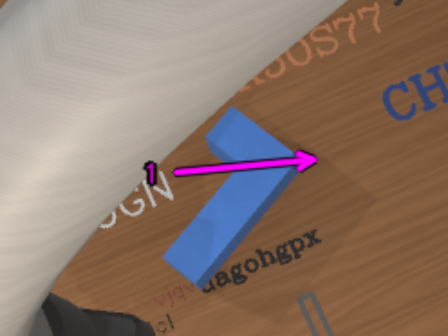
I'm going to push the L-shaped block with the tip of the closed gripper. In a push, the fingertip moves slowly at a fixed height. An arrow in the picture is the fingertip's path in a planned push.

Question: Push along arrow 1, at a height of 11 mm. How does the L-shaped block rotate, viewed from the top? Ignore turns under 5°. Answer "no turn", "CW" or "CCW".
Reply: CW
